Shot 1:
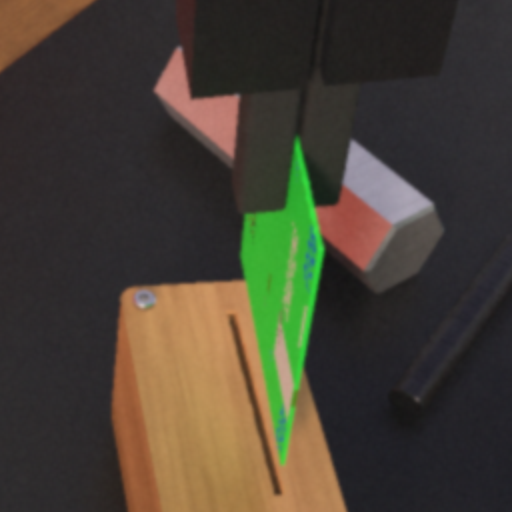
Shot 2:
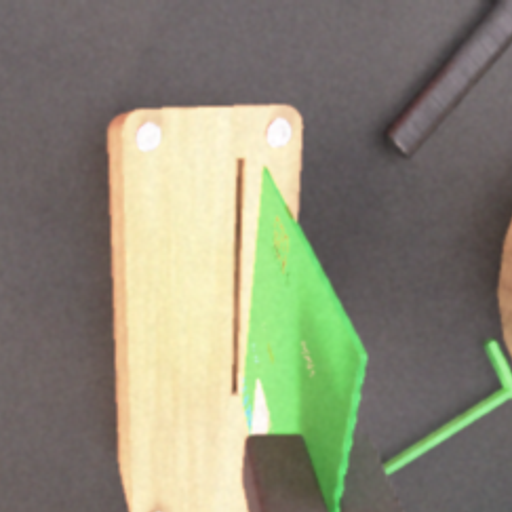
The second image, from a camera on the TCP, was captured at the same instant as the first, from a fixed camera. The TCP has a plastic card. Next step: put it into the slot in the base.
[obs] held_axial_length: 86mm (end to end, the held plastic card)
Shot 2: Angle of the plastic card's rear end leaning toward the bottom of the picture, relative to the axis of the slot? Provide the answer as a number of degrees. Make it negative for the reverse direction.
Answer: 12.4
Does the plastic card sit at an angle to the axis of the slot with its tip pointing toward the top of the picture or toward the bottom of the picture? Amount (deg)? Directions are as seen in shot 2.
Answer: up, 12.4 deg
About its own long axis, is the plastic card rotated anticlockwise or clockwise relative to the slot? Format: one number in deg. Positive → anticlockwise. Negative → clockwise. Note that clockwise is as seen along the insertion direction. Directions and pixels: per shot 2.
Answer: -1.1
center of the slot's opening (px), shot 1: (253, 397)
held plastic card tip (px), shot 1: (261, 356)
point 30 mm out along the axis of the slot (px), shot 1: (269, 308)
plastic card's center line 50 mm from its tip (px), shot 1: (278, 234)
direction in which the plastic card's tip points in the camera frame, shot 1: [0.05, 0.57, 0.82]
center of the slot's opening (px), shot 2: (238, 282)
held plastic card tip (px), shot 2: (252, 292)
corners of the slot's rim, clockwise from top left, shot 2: (237, 161), (244, 161), (238, 391), (232, 391)
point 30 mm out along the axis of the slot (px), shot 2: (269, 306)
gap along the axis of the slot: 14.3 mm
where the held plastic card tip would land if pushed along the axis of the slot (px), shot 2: (238, 282)
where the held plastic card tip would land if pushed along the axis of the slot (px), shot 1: (254, 397)
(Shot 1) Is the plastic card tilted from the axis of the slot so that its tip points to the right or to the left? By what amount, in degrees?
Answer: right, 1.1 deg
